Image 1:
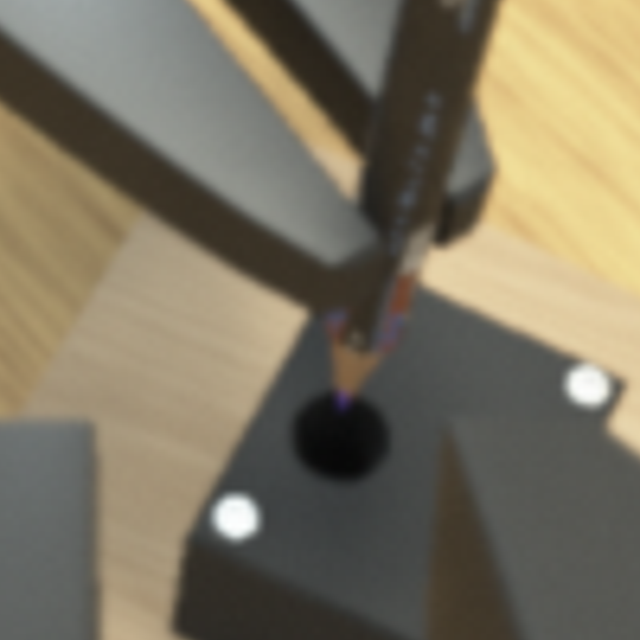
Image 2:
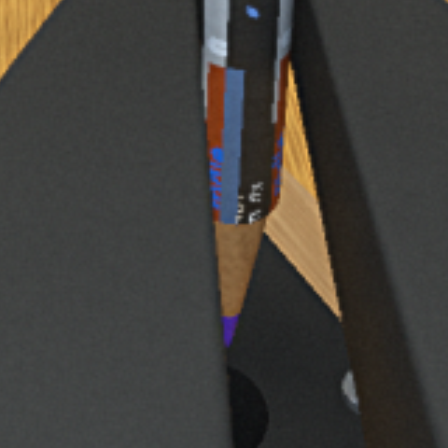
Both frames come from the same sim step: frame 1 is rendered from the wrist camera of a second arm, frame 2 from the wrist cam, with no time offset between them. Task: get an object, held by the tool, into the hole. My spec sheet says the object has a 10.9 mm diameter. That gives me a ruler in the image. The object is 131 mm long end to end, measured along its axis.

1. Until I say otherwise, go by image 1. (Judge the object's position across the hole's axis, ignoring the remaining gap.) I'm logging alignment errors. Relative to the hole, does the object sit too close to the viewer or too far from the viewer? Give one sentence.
It sits too close to the viewer.

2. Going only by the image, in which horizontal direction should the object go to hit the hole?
Rightward
